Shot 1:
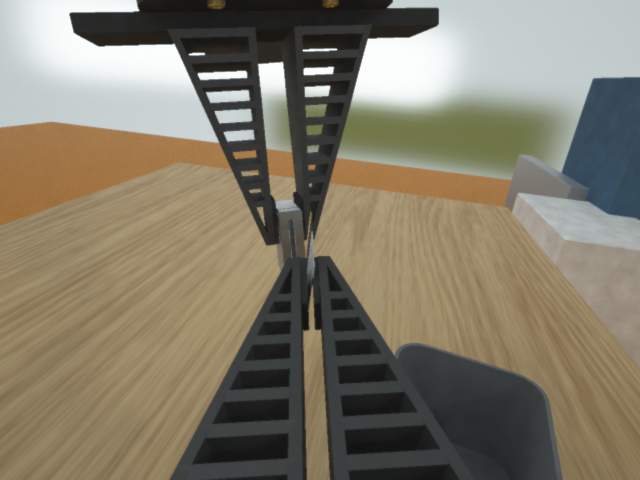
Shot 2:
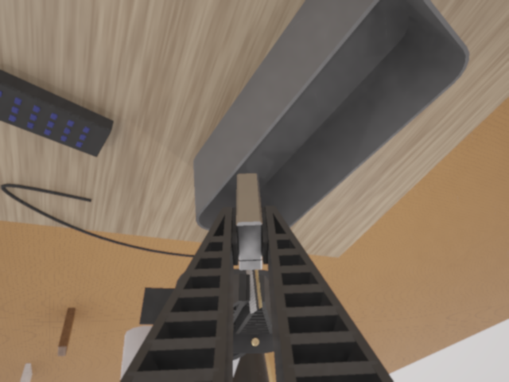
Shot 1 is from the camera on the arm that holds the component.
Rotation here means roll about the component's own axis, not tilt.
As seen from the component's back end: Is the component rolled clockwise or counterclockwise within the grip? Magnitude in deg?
7 degrees clockwise
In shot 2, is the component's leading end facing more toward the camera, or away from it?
toward
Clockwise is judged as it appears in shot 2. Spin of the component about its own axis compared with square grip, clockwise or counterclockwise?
counterclockwise
